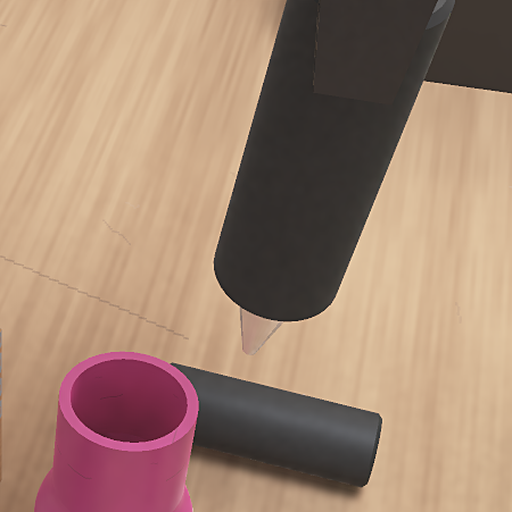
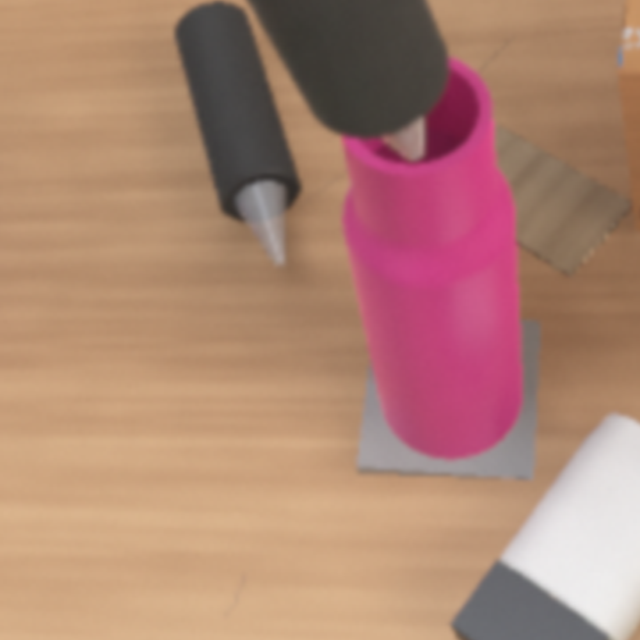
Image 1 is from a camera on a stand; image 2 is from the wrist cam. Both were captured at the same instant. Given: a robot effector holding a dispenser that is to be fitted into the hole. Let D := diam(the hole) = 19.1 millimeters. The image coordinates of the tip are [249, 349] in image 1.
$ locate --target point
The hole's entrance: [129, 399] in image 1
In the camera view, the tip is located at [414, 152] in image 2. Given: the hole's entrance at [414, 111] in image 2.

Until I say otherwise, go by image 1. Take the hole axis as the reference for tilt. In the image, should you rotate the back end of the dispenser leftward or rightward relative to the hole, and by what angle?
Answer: Leftward, 4°

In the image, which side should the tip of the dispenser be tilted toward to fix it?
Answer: Right

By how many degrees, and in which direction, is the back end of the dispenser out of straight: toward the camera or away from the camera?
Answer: 10°, toward the camera

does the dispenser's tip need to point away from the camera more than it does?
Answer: no

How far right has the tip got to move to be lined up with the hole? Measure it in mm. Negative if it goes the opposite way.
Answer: -17.5

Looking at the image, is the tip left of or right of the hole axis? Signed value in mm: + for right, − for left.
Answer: +17.5
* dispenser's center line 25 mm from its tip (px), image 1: [285, 243]
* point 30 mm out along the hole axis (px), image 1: [148, 255]
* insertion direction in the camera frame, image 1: [-0.10, 0.77, 0.63]
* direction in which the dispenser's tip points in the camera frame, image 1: [-0.14, 0.64, 0.76]
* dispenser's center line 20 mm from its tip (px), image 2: [373, 69]
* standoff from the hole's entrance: 14.2 mm
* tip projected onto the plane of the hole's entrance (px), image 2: [422, 211]
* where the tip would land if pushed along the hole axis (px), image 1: [236, 413]

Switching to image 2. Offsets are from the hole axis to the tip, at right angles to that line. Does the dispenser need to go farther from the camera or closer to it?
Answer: Farther from the camera, by 17.5 mm.

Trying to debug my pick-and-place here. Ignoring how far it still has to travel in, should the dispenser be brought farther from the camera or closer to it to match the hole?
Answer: Farther
